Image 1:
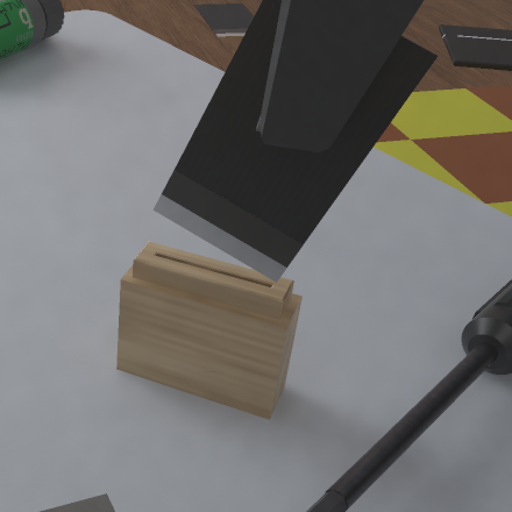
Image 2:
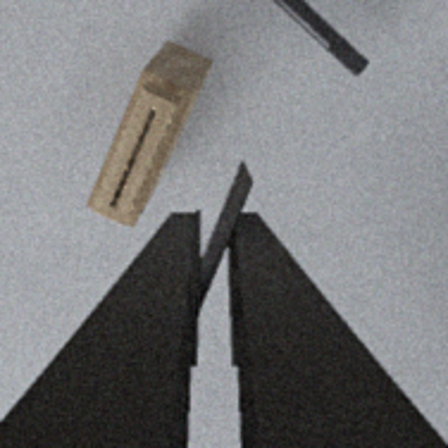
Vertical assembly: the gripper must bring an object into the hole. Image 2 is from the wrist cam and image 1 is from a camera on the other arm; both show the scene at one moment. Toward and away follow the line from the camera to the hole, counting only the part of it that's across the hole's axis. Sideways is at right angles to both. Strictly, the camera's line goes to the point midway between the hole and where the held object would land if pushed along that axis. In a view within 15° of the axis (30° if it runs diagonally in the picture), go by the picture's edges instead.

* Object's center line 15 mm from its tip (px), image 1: (251, 185)
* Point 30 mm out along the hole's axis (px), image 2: (94, 216)
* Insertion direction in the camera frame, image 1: [-0.02, 0.82, 0.57]
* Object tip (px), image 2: (218, 219)
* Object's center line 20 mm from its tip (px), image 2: (218, 233)
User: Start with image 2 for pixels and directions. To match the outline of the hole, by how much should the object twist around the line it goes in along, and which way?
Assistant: Clockwise, 3°.
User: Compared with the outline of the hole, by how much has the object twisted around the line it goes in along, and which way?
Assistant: Anticlockwise, 3°.
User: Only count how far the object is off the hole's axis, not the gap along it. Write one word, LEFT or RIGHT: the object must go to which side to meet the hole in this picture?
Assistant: LEFT
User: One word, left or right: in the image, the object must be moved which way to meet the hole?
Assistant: left
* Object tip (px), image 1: (214, 245)
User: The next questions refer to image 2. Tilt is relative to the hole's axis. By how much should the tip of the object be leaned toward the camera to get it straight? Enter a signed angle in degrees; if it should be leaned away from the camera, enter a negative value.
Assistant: 21°
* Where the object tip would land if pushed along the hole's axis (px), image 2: (232, 179)
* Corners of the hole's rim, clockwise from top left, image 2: (151, 109), (156, 111), (114, 207), (110, 205)
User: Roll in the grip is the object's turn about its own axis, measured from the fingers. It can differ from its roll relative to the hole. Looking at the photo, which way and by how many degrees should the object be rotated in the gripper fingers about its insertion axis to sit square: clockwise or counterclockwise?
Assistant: counterclockwise, 22°
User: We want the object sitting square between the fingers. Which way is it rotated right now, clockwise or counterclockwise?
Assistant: Right now it's rotated clockwise, by 22°.
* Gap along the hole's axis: 20.7 mm
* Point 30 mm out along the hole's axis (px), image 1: (227, 144)
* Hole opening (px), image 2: (132, 159)
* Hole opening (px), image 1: (212, 269)
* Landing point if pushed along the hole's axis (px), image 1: (204, 333)
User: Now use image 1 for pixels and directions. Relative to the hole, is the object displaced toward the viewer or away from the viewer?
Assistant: Toward the viewer
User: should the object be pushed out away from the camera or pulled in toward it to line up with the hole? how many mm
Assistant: pushed out away from the camera, 23.1 mm
